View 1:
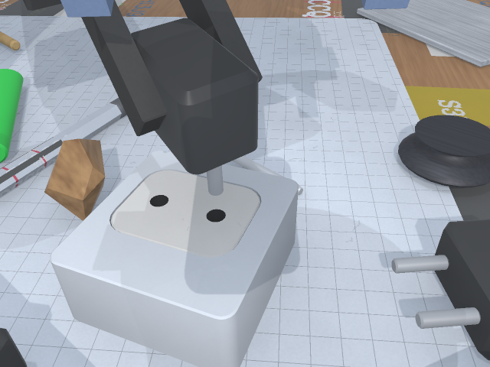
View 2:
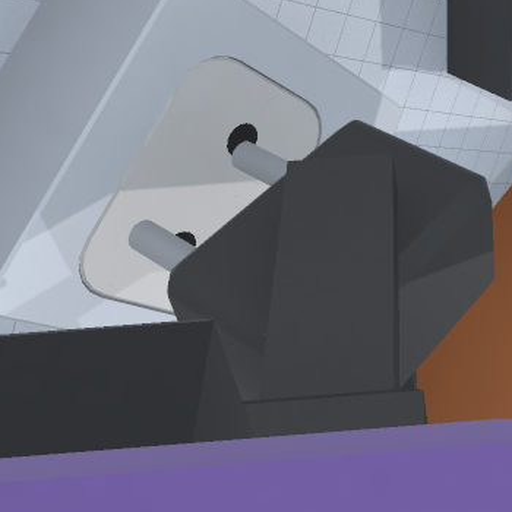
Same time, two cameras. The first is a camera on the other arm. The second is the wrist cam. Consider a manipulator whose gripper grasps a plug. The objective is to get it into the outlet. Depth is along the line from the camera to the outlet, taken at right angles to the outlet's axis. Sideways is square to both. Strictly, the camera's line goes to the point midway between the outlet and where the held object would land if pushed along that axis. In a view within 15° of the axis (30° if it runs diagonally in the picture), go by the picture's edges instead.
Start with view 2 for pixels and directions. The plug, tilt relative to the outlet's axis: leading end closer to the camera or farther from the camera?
Closer
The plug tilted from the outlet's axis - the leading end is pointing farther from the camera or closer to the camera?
Closer
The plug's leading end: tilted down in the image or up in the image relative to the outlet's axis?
Down
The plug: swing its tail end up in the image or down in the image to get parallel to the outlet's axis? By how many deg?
Down, 4°
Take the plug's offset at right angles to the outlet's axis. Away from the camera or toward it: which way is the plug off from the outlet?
toward
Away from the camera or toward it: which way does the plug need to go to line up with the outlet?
away
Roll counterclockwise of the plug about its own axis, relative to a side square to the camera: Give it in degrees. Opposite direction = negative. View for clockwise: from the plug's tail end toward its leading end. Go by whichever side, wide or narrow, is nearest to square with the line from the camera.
-30
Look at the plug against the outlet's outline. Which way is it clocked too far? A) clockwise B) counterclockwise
A
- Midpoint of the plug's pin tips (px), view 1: [200, 172]
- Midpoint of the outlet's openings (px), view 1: [187, 208]
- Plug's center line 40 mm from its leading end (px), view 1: [186, 53]
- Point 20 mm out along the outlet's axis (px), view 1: [179, 152]
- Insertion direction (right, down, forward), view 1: [0.02, 0.79, 0.61]
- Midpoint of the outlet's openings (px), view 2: [211, 194]
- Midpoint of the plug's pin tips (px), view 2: [192, 191]
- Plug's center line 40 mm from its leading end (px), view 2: [415, 316]
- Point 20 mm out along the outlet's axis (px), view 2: [293, 250]
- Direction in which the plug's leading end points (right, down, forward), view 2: [-0.82, -0.36, 0.46]
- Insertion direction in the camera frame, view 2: [-0.74, -0.37, 0.56]
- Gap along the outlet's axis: 6.5 mm
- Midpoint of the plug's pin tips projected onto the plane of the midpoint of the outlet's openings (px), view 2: [166, 174]
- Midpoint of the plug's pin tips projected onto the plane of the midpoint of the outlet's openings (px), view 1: [202, 189]
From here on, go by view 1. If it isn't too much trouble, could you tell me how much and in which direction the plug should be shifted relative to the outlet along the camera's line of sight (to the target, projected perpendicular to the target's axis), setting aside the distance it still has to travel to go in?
8.1 mm toward the camera
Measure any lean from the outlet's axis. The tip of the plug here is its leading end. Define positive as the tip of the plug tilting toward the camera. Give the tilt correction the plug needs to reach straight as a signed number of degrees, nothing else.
8
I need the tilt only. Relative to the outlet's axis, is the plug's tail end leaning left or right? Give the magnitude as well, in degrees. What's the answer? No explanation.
Left, 1°
